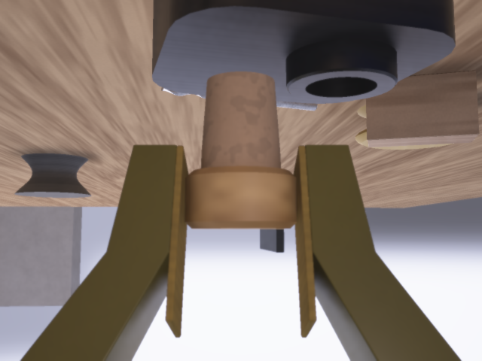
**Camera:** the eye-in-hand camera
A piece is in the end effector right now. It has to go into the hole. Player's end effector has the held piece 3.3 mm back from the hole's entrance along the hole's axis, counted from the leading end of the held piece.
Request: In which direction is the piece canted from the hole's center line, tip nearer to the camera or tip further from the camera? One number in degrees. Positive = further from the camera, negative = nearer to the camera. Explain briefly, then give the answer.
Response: If it were straight, the piece would be seen about 73° from end-on
It's seen about 73° from end-on
Its tail end leans 73 - 73 = 0°
Final answer: 0
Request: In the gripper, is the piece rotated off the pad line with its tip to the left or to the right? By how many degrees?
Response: 0 degrees
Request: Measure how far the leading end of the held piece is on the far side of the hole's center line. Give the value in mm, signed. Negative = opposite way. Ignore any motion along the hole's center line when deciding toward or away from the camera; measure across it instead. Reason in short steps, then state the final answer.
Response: Tip at [240, 82], hole at [340, 87]
Gap along the axis ≈ 3.3 mm
Pushed straight in, it lands at [240, 61]
Its miss has a component of 29.2 px nearer to the camera
Scale that way ≈ 1.79 px/mm
Offset = 29.2 / 1.79 = 16.3 mm
Final answer: -16.3
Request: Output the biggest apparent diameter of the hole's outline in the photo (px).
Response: 72 px
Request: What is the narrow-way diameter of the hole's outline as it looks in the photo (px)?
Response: 20 px
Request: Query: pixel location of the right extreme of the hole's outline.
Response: [376, 86]
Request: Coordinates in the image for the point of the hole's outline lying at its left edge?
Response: [305, 89]
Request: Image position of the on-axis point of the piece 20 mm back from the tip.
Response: [240, 207]
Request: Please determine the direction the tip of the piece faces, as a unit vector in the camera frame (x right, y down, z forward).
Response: [0.00, -0.99, 0.10]
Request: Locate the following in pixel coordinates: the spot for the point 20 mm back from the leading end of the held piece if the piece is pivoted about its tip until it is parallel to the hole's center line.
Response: [240, 207]
